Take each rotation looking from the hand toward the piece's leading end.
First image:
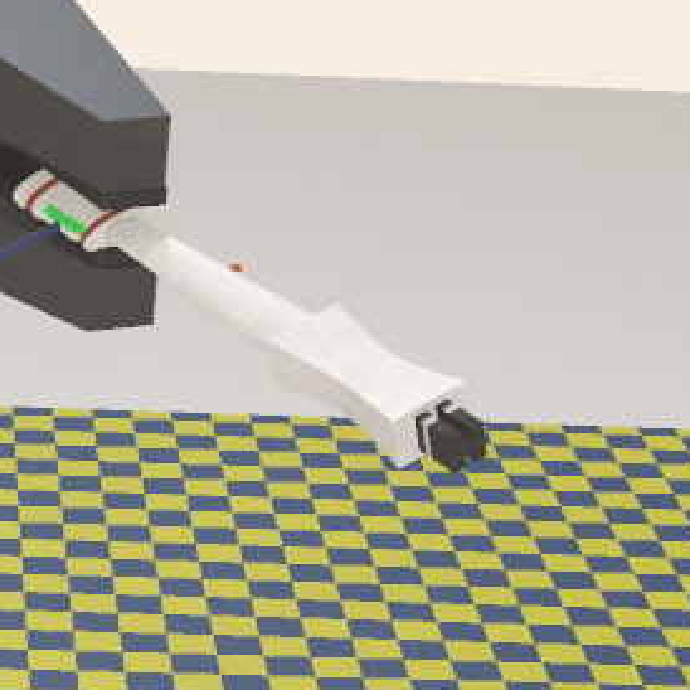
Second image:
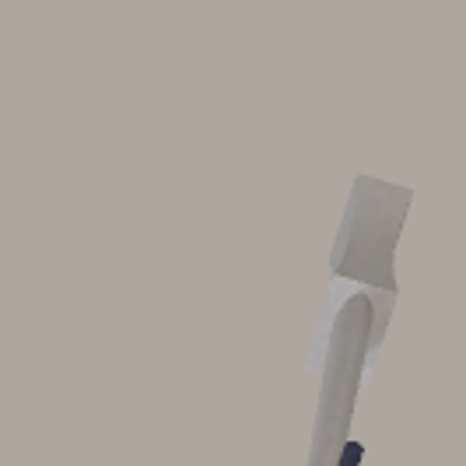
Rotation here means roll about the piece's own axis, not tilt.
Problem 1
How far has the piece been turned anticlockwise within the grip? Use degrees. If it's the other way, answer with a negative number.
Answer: -18

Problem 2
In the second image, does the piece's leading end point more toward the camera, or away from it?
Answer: away
